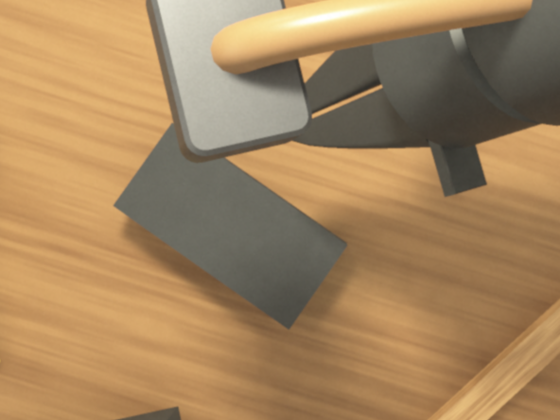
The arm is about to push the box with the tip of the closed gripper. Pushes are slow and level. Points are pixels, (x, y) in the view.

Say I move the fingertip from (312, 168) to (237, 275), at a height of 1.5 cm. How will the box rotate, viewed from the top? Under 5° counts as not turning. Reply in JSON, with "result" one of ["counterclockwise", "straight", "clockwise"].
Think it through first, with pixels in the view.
In the view, it goes mostly down.
The center of mass is at (234, 224).
The push's line passes right of the center of mass.
Pushing down, right of the center of mass, turns it clockwise.
Answer: {"result": "clockwise"}
